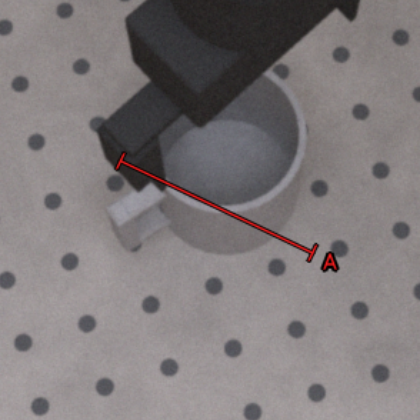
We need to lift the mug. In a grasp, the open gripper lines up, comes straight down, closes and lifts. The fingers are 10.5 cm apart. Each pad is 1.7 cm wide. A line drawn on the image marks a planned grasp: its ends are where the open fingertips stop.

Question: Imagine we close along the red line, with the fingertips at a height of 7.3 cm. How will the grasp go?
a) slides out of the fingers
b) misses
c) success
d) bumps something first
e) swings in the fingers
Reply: c
